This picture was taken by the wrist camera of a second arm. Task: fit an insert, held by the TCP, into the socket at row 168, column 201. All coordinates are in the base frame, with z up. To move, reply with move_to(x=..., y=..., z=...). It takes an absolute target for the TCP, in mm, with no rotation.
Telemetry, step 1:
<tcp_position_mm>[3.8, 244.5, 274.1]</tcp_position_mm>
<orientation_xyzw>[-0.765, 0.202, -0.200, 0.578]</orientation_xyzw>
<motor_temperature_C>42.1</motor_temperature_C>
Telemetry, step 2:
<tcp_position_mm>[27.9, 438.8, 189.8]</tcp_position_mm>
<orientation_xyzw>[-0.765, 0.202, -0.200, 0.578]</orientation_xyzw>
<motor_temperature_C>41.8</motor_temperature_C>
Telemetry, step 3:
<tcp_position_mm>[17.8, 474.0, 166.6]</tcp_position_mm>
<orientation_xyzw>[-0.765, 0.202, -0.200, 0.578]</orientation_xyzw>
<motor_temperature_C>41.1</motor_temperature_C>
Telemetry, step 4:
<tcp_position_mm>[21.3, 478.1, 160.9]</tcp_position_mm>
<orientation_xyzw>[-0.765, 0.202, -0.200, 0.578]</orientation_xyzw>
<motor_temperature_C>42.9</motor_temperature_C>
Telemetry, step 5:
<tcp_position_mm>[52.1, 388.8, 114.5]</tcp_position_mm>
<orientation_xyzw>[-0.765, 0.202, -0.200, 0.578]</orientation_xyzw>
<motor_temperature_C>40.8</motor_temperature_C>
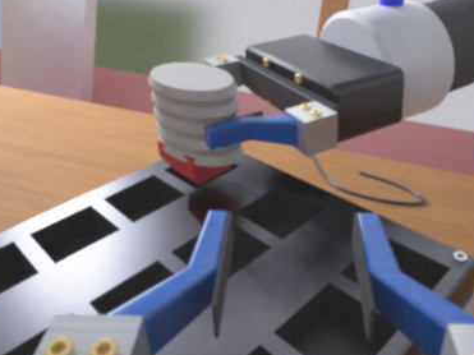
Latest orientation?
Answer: [-0.765, 0.202, -0.200, 0.578]
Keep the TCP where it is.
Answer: move_to(x=52.1, y=388.8, z=114.5)
